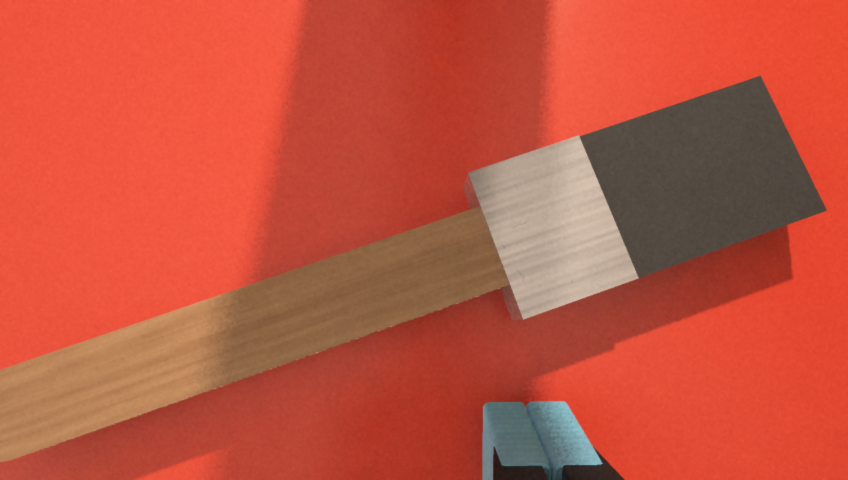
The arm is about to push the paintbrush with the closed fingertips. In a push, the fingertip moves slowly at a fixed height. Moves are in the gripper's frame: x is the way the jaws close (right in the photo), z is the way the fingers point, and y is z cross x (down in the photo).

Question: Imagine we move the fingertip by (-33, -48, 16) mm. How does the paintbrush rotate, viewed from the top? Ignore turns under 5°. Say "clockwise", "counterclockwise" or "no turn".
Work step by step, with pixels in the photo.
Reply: The push goes from (524, 445) to (369, 216).
In the photo, it goes mostly up.
The center of mass is at (458, 260).
The push's line passes left of the center of mass.
Pushing up, left of the center of mass, turns it clockwise.
Answer: clockwise
